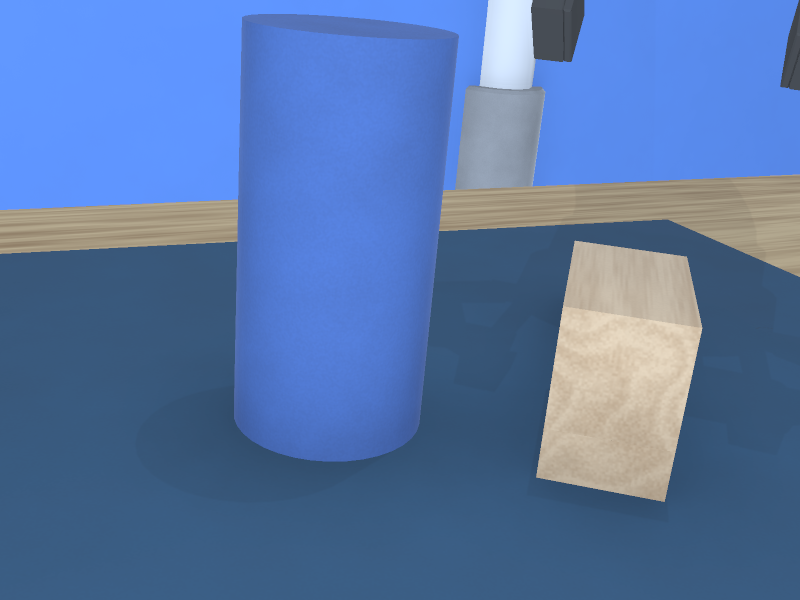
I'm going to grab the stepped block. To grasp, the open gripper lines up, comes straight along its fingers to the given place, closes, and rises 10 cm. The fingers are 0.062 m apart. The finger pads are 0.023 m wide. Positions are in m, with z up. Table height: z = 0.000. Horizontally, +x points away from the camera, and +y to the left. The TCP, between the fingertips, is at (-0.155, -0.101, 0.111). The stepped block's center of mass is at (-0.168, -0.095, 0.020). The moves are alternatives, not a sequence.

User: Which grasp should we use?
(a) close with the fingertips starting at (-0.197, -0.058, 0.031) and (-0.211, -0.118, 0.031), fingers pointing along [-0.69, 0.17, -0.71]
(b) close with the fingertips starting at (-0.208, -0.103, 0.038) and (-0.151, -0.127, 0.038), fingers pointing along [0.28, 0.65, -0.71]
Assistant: (a)

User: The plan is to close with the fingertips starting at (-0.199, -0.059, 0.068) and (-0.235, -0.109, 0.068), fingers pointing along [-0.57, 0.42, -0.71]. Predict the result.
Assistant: The fingers miss it, and close on air.

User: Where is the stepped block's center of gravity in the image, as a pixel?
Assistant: (613, 348)

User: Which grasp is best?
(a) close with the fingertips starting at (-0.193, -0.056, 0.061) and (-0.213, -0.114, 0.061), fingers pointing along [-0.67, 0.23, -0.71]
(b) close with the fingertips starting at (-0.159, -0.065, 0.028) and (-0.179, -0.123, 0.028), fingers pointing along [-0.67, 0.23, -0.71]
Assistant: (b)

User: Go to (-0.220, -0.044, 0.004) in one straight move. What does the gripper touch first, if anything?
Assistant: The cylinder

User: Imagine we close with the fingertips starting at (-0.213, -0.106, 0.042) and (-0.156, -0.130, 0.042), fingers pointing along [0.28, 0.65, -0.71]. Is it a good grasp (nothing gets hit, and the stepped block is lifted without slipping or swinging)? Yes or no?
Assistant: No

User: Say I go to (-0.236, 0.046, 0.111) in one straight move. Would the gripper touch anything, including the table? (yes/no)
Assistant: yes

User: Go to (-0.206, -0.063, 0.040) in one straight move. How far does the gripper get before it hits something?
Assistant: About 0.061 m

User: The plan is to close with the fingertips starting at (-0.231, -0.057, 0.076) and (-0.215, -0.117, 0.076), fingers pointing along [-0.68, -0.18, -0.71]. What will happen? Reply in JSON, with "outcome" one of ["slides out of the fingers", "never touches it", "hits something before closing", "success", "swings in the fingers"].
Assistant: {"outcome": "hits something before closing"}
